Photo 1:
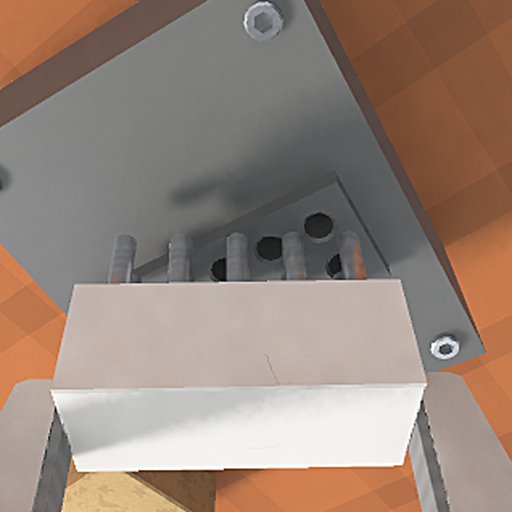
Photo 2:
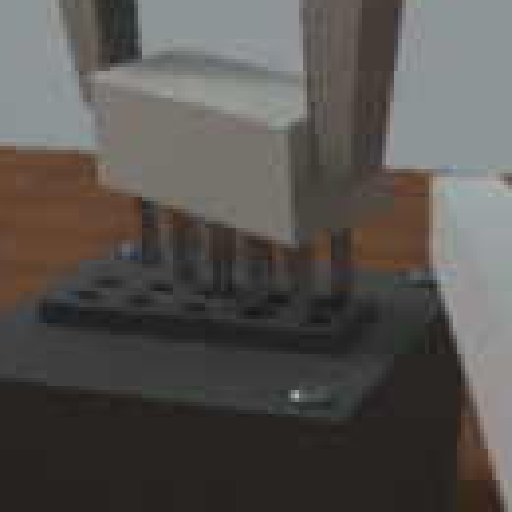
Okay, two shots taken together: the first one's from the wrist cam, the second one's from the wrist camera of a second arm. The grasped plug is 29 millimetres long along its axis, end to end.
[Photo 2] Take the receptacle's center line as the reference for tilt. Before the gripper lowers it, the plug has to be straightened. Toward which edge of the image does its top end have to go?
Right
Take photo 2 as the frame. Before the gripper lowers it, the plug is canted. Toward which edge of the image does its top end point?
Left
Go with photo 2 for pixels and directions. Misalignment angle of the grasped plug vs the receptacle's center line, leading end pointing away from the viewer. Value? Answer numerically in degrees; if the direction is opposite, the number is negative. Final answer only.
7.5
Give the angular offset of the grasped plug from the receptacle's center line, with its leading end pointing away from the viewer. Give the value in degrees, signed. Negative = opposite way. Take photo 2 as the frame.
7.5
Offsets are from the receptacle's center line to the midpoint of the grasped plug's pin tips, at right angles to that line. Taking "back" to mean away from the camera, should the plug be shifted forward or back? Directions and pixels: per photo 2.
forward
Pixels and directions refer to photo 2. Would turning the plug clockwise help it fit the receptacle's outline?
No.
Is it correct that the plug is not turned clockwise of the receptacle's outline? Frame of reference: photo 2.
No
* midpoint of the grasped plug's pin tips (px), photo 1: (237, 261)
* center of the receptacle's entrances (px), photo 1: (238, 290)
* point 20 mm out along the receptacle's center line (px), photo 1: (234, 382)
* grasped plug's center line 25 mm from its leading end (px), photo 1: (239, 403)
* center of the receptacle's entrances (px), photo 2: (208, 300)
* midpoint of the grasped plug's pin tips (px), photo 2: (244, 281)
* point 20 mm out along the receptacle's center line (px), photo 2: (211, 158)
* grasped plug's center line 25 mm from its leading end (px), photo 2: (231, 112)
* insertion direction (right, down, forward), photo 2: [-0.02, 0.98, 0.18]
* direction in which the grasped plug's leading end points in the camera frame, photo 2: [0.08, 0.95, 0.30]
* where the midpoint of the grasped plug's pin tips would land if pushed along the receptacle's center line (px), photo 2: (244, 292)
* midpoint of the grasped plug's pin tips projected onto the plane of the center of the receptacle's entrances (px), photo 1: (237, 255)
